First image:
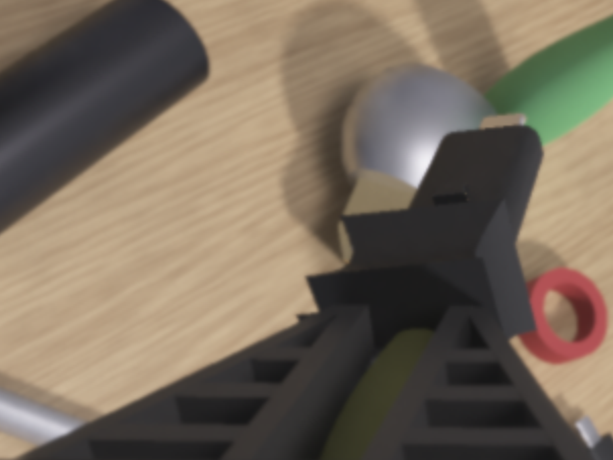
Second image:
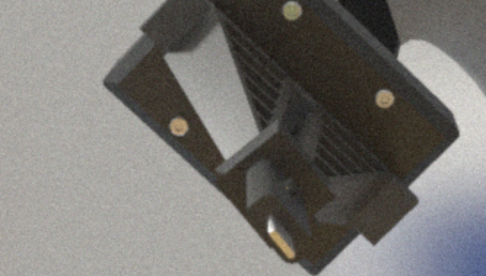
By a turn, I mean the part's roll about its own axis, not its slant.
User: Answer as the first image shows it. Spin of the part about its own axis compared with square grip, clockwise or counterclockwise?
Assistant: Counterclockwise
